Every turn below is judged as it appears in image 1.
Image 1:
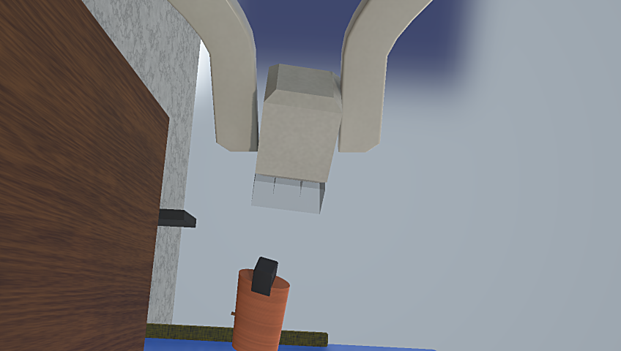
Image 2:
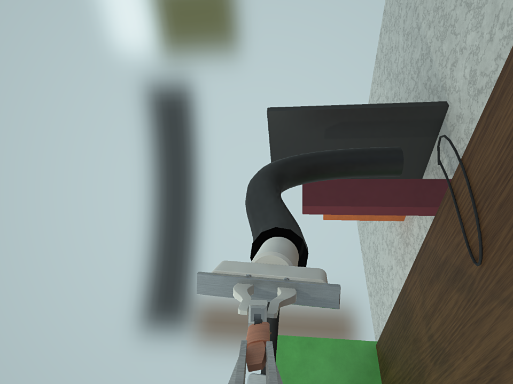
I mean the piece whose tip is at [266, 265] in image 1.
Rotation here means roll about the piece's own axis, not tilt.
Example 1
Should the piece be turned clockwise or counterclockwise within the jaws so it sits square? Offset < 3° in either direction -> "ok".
counterclockwise
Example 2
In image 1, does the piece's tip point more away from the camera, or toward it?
toward
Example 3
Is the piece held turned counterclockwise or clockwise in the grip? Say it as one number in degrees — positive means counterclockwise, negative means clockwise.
-13
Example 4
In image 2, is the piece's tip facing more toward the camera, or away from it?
away
